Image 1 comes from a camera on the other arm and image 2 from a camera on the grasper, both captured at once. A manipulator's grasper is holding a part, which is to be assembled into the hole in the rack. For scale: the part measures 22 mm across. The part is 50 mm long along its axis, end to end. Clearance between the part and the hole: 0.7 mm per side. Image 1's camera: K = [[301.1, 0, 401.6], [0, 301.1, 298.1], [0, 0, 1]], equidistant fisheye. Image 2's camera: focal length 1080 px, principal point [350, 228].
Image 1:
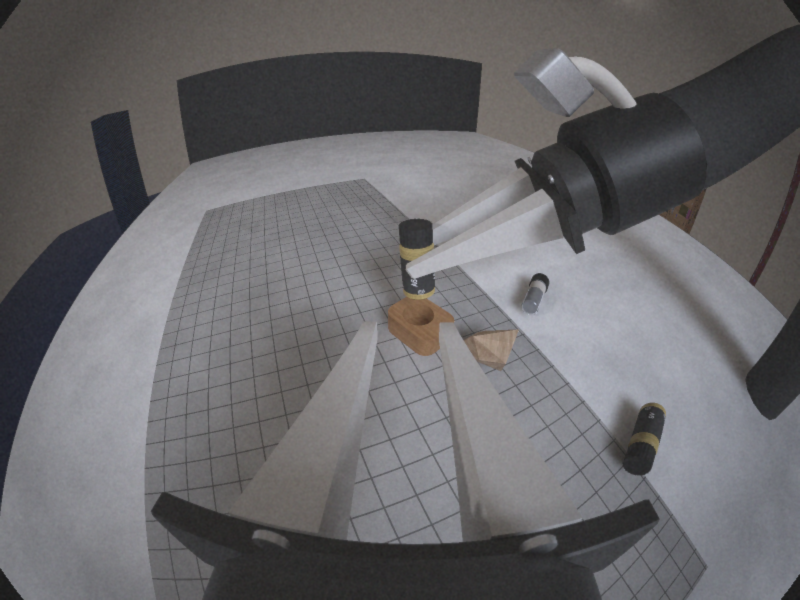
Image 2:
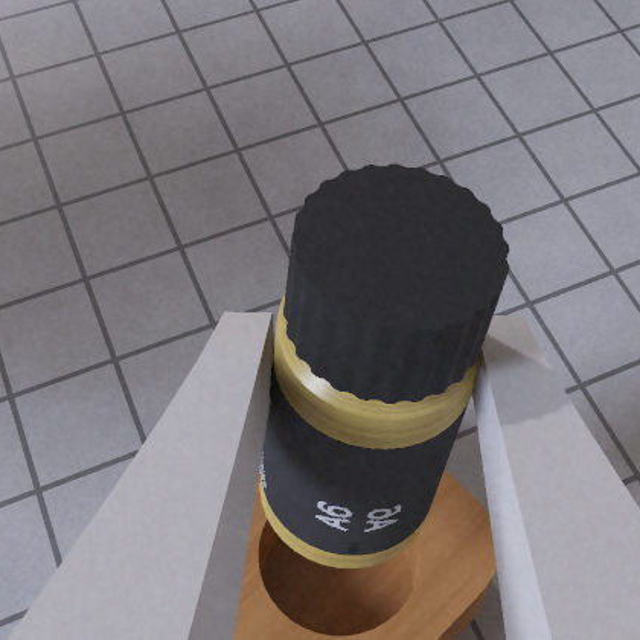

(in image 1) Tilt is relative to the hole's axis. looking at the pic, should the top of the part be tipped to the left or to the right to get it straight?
right
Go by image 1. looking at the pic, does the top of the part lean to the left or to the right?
left
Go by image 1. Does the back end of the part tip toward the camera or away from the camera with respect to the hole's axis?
Away
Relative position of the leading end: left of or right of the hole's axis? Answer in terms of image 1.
Left
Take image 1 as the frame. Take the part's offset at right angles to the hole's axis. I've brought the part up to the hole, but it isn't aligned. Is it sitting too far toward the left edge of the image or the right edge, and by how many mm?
The left edge, 0.6 mm
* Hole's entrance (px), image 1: [418, 314]
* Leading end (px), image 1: [419, 292]
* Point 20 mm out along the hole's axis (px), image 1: [420, 293]
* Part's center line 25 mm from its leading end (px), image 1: [417, 260]
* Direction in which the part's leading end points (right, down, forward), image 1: [0.07, 0.82, 0.57]
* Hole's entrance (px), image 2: [339, 552]
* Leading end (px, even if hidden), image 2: [344, 494]
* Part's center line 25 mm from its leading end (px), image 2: [368, 388]
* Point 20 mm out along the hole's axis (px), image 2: [343, 499]
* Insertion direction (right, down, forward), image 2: [-0.04, 0.59, 0.81]
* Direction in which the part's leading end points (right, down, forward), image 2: [-0.11, 0.66, 0.74]
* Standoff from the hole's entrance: 20.4 mm
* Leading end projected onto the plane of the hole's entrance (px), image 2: [339, 548]
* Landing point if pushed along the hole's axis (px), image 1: [417, 314]
